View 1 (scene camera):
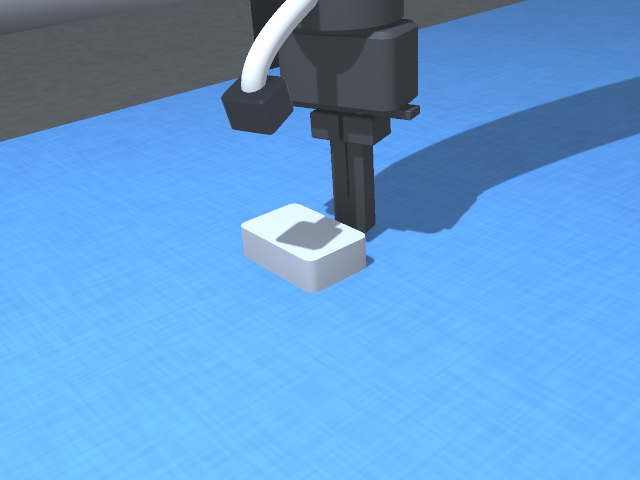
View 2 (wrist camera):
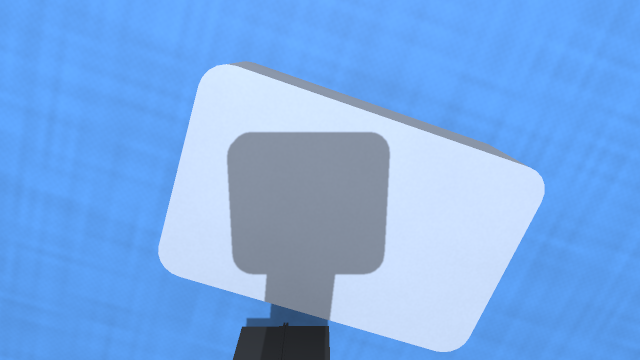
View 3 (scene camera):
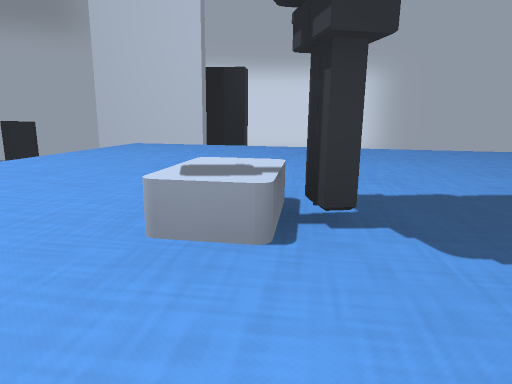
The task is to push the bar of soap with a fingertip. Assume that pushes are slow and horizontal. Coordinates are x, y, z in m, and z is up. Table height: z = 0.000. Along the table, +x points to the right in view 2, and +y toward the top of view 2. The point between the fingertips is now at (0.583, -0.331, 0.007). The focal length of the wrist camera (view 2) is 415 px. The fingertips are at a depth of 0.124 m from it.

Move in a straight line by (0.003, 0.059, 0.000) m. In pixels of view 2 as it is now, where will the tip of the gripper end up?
(292, 152)

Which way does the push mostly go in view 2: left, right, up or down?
up

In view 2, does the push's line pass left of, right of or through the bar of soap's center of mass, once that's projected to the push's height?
Left of it

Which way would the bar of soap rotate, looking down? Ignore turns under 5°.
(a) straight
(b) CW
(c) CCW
b
